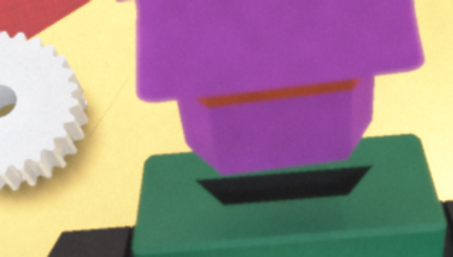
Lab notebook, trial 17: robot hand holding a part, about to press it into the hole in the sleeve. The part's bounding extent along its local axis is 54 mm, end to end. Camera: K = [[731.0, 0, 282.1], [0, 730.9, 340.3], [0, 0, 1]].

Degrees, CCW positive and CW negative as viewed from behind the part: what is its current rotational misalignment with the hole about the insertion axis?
4°
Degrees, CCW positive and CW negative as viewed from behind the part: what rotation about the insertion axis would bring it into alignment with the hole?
-4°
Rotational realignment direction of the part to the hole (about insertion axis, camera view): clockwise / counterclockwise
clockwise
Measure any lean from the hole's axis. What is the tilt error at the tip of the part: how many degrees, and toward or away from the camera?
6° away from the camera
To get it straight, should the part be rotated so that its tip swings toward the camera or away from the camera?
Toward the camera
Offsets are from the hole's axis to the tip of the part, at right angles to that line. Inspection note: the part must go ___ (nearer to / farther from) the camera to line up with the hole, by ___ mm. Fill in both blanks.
Farther from, 1.4 mm
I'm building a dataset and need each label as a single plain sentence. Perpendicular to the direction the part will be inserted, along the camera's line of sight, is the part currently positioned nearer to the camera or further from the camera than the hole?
It is positioned nearer to the camera.
